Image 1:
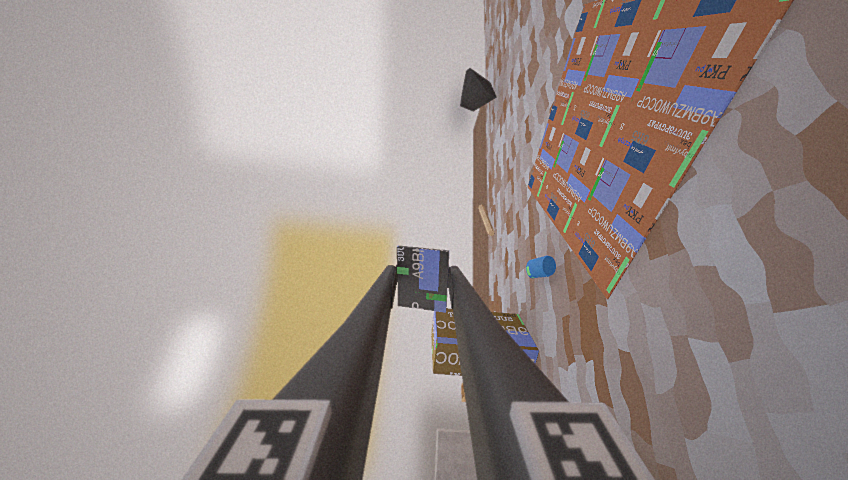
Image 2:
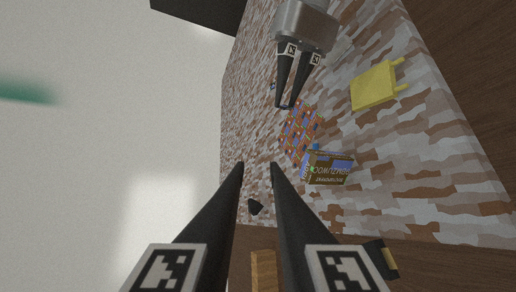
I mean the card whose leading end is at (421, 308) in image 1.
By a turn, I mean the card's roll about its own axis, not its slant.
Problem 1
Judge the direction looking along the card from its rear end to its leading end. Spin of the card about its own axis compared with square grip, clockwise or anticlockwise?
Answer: Clockwise
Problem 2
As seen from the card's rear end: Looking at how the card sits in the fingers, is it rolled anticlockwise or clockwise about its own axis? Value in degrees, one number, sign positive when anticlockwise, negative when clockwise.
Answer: -11.4
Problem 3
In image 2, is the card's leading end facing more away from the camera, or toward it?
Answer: Toward
